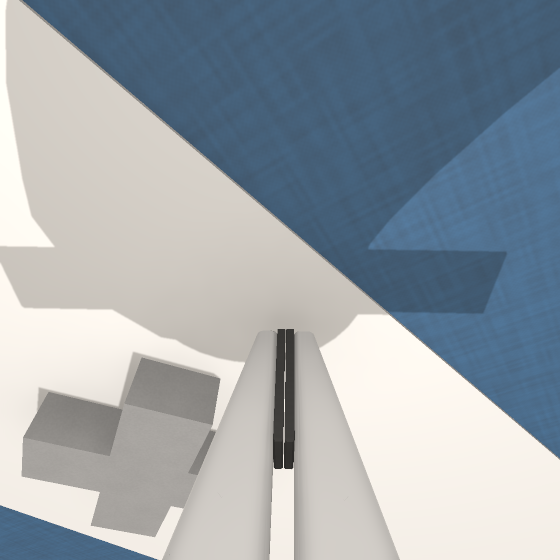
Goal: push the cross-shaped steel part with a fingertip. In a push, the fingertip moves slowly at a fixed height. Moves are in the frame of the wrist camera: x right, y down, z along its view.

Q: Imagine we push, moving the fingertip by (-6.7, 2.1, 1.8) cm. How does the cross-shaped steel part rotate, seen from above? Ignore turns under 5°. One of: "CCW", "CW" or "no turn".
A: CCW
